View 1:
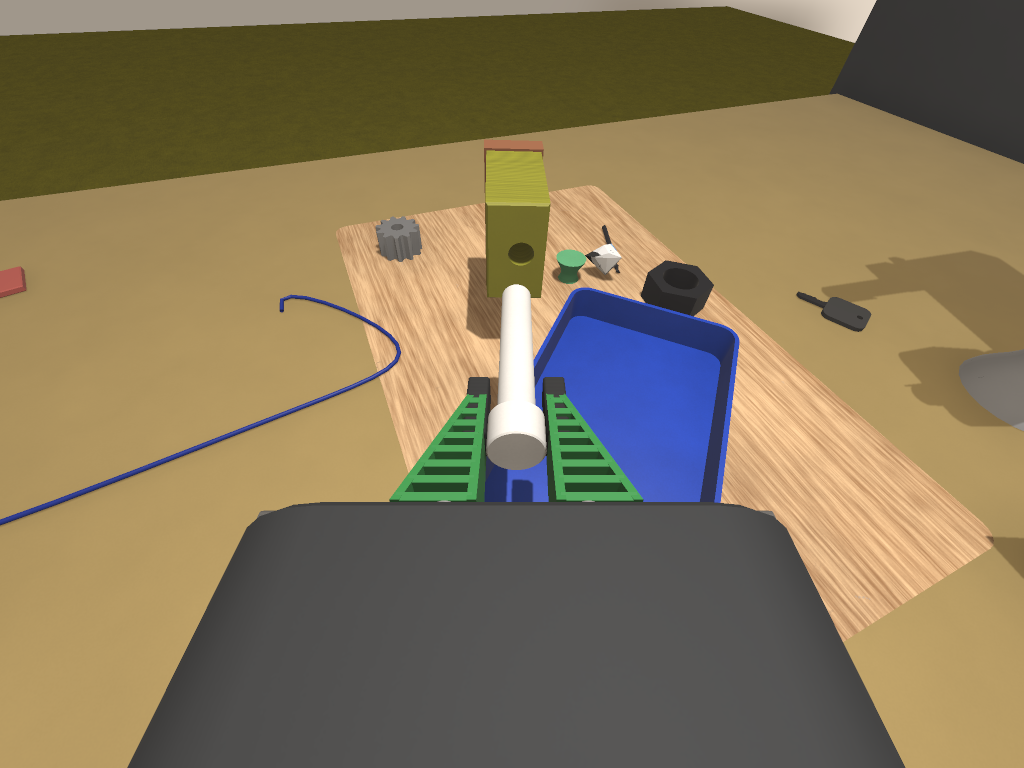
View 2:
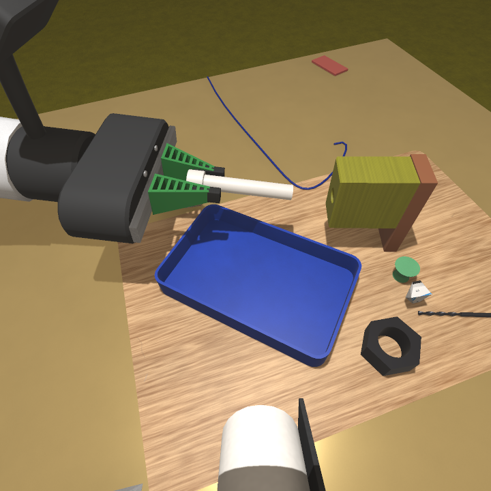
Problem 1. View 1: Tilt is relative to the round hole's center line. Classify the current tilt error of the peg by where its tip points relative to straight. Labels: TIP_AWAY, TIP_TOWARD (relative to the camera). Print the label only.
TIP_AWAY

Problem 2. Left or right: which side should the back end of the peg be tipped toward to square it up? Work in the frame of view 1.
Right

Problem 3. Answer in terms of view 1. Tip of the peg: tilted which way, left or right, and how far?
2° to the right

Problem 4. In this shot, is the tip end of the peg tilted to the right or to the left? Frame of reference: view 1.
It's tilted to the right.

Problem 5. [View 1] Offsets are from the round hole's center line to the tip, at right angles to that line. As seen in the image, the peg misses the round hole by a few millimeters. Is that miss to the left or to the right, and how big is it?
To the left, 3.8 mm

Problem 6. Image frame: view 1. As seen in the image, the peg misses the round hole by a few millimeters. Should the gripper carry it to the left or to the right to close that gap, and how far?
To the right, 3.8 mm

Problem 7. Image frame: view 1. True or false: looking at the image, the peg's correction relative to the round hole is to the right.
True
